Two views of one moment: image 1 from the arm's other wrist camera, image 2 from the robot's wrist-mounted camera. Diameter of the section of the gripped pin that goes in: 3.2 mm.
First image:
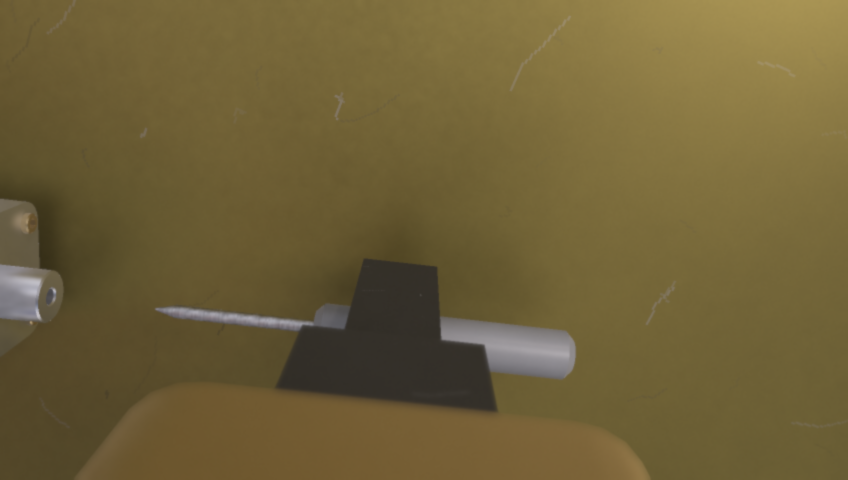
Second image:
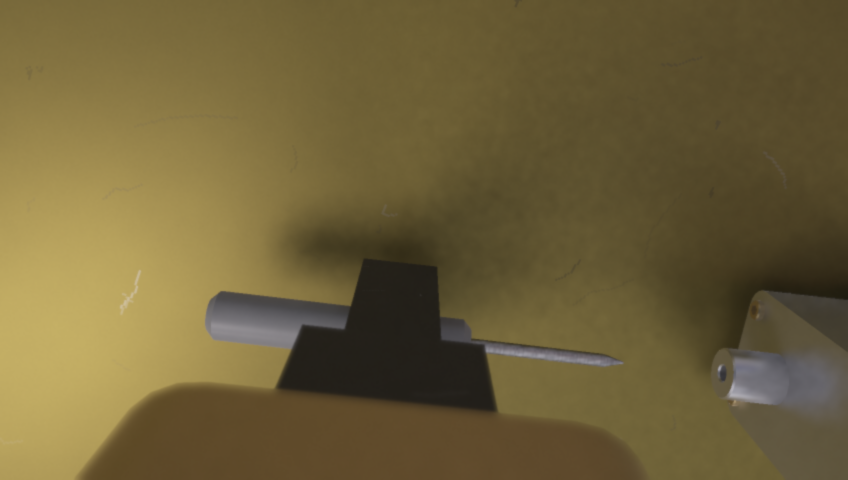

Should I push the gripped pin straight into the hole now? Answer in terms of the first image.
Yes. It's lined up and straight, so push it straight in.

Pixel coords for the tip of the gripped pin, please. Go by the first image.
(155, 309)

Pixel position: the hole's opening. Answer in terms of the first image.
(51, 296)

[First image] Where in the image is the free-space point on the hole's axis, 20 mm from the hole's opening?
(134, 306)

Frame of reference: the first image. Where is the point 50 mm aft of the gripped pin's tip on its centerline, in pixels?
(361, 332)

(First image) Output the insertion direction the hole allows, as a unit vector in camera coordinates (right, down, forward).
[-0.99, -0.11, -0.03]

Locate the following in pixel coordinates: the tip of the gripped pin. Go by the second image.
(623, 362)

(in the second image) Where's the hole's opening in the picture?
(722, 373)

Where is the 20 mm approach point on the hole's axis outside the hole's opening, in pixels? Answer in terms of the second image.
(643, 364)

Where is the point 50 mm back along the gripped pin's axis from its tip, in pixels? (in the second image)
(422, 339)

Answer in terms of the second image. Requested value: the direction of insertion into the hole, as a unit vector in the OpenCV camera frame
[0.99, 0.11, 0.03]

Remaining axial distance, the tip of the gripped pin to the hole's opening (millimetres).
25.2 mm

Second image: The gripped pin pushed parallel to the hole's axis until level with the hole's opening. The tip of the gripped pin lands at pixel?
(722, 373)

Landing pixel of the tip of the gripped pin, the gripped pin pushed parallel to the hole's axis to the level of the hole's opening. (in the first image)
(50, 297)
